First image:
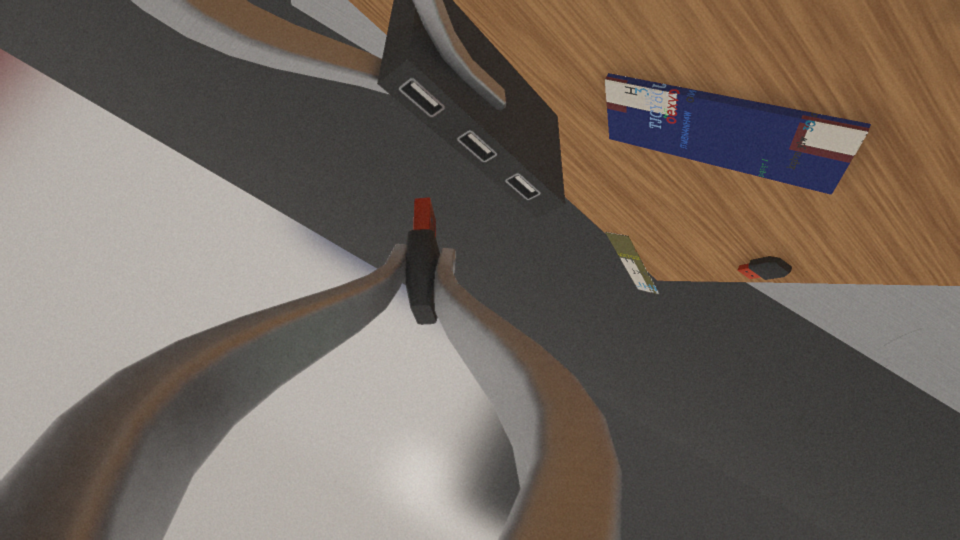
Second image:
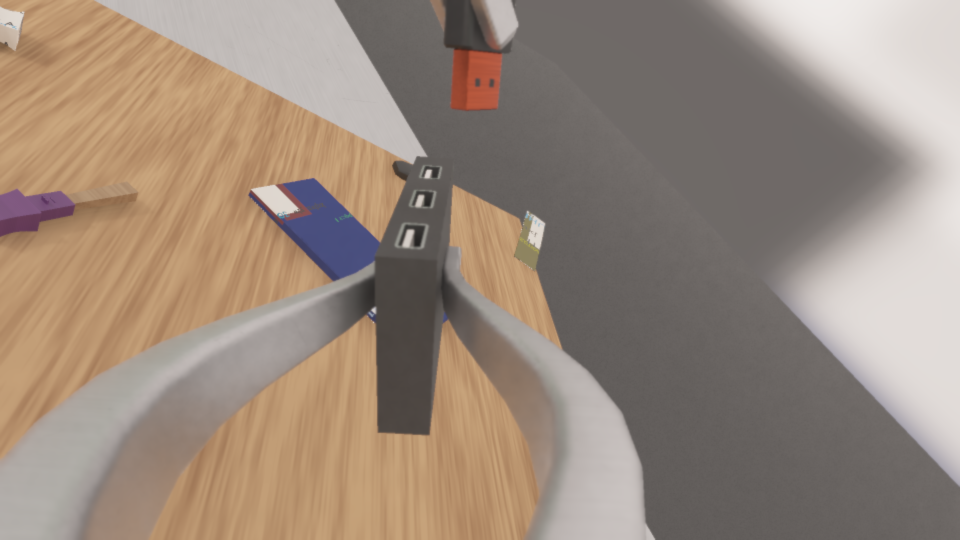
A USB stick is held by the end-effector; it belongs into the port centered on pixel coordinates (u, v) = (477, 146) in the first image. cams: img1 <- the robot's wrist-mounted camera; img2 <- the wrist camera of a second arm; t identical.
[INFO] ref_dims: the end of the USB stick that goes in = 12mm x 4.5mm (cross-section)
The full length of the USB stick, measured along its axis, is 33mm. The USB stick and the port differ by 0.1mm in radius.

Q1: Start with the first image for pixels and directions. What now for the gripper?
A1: Tilt the USB stick's back end 3.5 degrees left and 3.5 degrees to the near side, pivoting on its tip. Turn it 36.2 degrees counterclockwise, as seen from its back end. Move the USB stick 14.3 mm right and 2.2 mm to the near side. Then guide it straight in.

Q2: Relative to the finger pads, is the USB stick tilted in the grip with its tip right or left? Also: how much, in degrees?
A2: Left, 6.0 degrees

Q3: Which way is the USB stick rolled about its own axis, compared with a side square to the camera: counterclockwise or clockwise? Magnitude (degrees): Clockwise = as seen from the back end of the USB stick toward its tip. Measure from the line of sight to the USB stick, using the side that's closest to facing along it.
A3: Counterclockwise, 10.0 degrees

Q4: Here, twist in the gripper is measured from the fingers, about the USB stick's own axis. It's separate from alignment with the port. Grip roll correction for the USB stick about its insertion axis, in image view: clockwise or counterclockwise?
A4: clockwise

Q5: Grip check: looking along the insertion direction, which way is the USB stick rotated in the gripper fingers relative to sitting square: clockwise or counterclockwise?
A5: Counterclockwise
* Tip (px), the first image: (425, 209)
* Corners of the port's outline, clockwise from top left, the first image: (458, 139), (470, 131), (495, 154), (484, 161)
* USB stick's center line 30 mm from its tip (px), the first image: (423, 303)
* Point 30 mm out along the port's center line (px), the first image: (474, 222)
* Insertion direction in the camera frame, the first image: [0.02, -0.84, 0.54]
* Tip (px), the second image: (474, 109)
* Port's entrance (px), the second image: (423, 198)
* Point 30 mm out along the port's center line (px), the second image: (426, 75)
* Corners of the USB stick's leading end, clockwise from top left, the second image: (449, 108), (482, 107), (497, 109), (466, 111)
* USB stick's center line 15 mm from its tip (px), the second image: (479, 35)
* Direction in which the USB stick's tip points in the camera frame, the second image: [-0.08, 0.92, 0.37]
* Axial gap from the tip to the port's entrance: 24.9 mm
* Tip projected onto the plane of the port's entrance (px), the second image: (467, 213)
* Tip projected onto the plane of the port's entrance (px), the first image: (431, 148)

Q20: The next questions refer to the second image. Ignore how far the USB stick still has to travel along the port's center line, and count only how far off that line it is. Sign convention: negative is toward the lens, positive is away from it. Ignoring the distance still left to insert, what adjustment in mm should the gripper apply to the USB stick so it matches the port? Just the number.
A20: 9.1

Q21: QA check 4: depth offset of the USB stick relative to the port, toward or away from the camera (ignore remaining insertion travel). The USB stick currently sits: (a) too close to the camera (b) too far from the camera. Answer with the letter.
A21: a

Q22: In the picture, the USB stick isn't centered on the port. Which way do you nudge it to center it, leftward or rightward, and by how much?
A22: Leftward, 11.2 mm
